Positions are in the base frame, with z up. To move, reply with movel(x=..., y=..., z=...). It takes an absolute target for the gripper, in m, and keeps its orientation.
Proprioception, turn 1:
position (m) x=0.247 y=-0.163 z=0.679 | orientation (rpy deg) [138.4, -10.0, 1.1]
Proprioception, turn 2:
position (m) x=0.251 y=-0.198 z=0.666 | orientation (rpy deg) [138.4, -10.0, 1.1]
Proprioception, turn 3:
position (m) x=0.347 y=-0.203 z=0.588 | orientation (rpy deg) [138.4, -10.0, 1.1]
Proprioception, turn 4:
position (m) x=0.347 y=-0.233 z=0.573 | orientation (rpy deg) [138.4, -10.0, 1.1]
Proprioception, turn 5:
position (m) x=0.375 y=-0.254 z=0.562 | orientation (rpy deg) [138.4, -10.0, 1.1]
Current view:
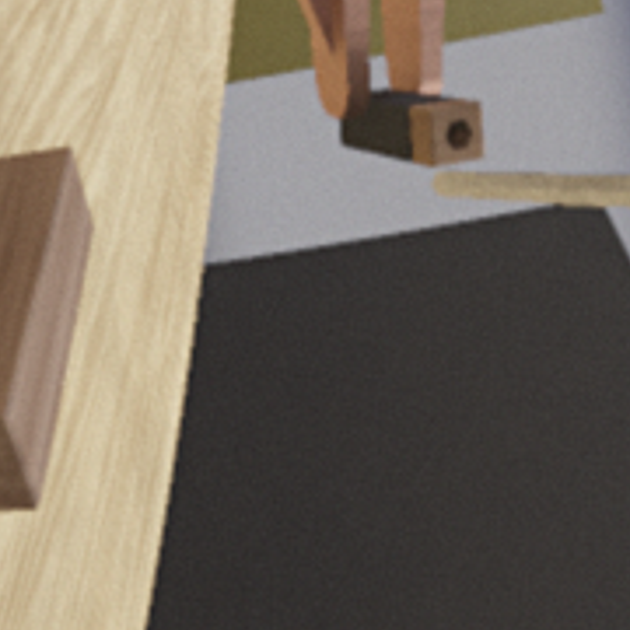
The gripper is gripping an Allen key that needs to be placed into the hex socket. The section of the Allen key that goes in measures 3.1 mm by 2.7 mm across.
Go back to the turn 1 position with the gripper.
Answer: movel(x=0.247, y=-0.163, z=0.679)
